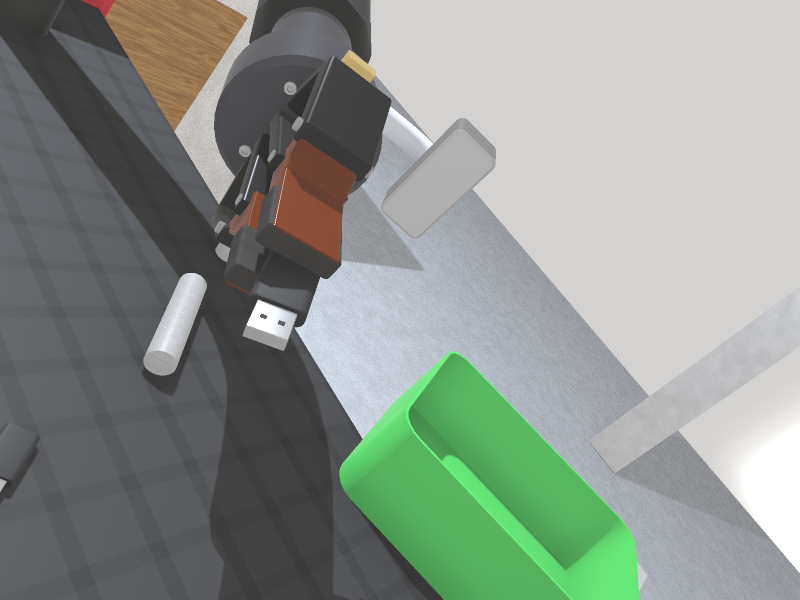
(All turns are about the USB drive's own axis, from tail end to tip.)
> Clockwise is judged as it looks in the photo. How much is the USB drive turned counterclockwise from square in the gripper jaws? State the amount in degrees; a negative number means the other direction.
+17
